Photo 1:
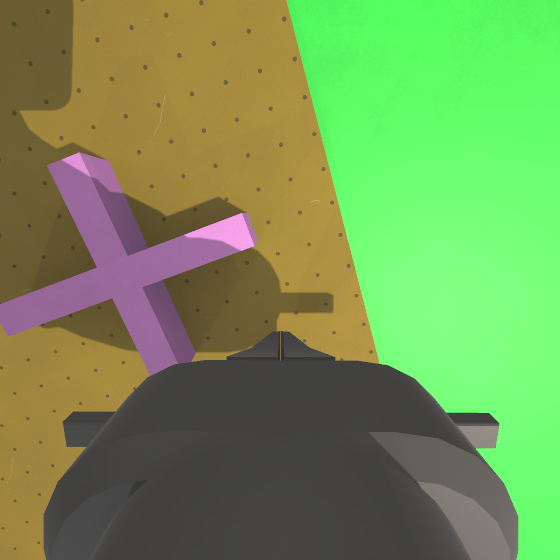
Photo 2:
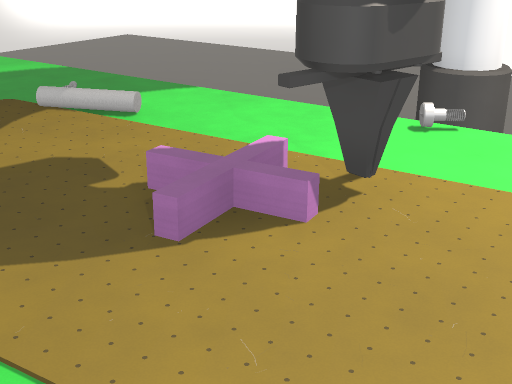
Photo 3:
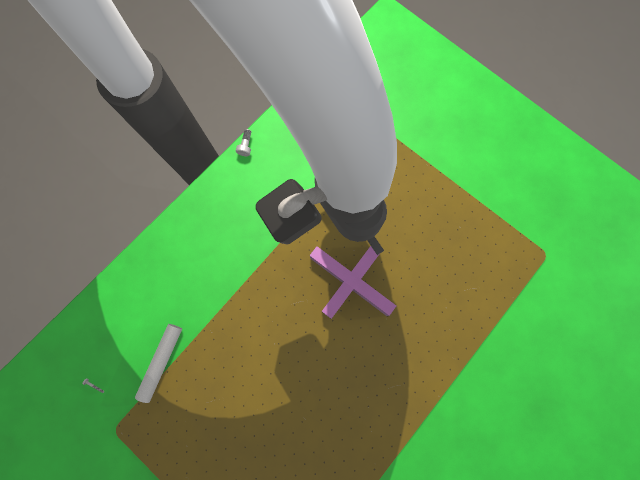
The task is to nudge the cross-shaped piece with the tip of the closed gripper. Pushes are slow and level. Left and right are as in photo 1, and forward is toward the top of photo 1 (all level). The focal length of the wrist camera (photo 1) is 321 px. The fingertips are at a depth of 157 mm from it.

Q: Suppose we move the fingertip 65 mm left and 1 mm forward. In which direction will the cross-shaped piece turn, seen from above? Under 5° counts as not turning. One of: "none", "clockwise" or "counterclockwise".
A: clockwise
